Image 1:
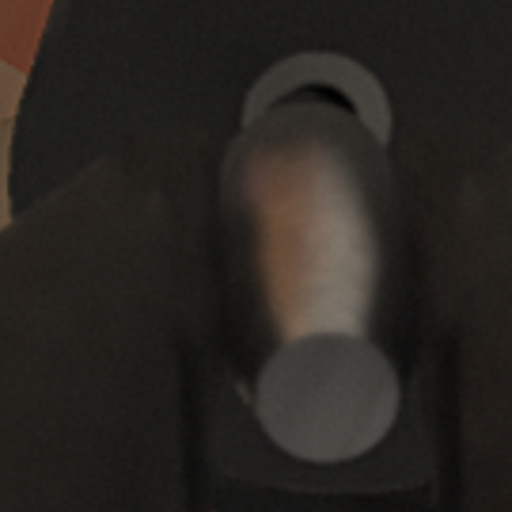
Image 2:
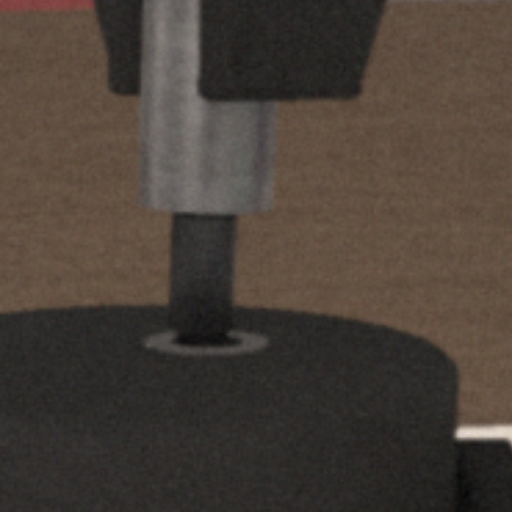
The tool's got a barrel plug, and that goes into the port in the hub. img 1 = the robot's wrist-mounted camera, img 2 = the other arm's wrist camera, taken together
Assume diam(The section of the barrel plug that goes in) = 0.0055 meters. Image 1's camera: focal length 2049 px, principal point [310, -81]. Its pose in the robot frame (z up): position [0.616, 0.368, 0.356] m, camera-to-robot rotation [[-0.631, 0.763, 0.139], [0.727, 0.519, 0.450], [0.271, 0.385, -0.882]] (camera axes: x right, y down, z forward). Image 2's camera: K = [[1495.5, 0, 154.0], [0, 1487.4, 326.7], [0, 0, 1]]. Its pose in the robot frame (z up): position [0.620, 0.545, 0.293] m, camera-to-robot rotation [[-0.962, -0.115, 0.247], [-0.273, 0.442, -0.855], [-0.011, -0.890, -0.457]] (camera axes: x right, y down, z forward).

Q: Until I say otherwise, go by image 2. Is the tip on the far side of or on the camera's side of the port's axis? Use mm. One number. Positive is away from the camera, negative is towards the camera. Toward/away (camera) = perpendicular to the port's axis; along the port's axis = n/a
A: 1.0
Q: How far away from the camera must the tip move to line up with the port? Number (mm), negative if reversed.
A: -1.0
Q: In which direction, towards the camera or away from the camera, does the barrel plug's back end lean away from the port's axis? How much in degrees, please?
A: towards, 1 deg
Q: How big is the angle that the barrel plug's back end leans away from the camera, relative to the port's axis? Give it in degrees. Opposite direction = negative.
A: -1
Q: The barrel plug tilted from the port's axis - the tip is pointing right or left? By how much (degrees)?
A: left, 2 deg
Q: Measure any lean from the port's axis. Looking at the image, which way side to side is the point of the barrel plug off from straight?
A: Left
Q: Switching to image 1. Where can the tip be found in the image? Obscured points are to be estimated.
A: [300, 124]
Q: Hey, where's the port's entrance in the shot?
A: [316, 122]
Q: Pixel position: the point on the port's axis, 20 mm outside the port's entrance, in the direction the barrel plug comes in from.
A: [322, 247]
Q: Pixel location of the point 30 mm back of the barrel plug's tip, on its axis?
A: [319, 315]
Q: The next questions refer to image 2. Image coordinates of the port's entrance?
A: [206, 341]
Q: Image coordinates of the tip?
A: [200, 336]
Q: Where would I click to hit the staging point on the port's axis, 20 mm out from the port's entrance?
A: [207, 96]
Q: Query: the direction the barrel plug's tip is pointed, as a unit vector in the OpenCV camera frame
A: [-0.03, 0.98, 0.20]
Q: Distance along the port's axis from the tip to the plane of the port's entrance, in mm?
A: 0.2 mm
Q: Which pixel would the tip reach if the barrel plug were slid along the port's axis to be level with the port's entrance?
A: [200, 339]
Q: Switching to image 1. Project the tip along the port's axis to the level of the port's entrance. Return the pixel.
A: [300, 122]
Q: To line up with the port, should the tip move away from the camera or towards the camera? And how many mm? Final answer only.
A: 0.0 mm
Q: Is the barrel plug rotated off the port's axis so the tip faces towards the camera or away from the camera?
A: away
